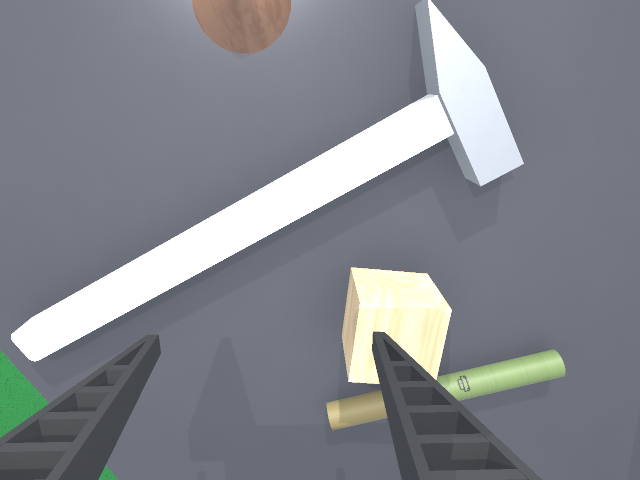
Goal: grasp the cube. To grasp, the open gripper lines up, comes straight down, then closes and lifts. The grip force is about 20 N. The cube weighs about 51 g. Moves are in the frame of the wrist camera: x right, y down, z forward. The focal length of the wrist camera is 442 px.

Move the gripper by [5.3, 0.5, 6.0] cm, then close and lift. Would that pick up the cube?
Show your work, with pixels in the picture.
Open fingertips: [306, 325] and [461, 323]
Their height above the table: 3.1 cm
Way in: clear.
The fingers overlap it by 1.3 cm from their tips.
Width at the pads: 4.3 cm
Once gripped, the pads press on it head-on.
Weight: about 51 g
Center of mass: [390, 324], 0.5 cm horizontally from the middle of where it's gripped
The pads can hold that.
Answer: Yes
